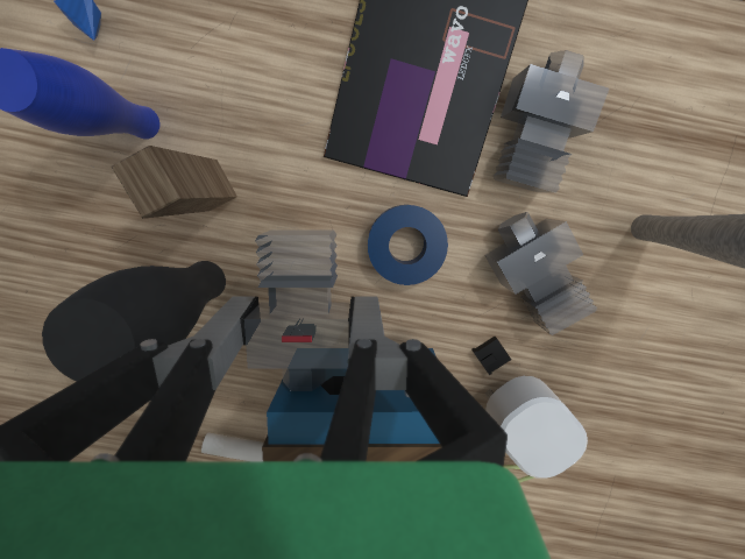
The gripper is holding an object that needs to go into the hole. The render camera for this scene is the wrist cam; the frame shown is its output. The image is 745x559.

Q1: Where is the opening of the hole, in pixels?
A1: (343, 384)
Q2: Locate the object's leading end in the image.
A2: (304, 382)
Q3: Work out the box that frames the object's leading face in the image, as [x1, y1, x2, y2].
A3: [284, 374, 323, 391]
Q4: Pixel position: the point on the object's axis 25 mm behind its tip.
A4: (302, 324)
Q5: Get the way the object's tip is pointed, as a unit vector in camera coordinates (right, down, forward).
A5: [0.00, 0.98, 0.21]
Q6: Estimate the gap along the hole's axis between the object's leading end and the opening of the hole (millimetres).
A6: 1.0
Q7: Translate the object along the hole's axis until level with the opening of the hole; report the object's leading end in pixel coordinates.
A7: (304, 384)
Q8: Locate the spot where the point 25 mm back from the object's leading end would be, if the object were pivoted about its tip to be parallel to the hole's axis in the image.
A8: (302, 324)
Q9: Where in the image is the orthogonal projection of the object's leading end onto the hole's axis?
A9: (343, 382)
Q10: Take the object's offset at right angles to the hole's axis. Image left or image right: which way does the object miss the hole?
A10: Image left
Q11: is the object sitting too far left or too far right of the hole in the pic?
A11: too far left
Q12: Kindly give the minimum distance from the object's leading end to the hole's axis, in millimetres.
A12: 15.9
